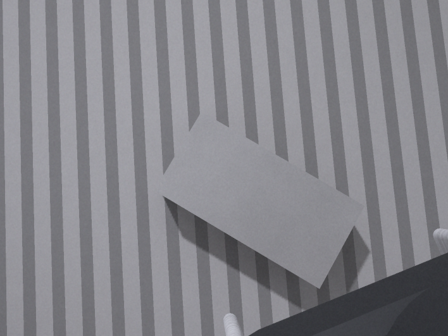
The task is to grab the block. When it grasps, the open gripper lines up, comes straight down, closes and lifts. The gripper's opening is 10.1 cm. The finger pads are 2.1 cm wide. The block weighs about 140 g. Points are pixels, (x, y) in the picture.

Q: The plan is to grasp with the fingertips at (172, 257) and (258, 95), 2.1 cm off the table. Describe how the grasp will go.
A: It's held firmly, and lifts cleanly.
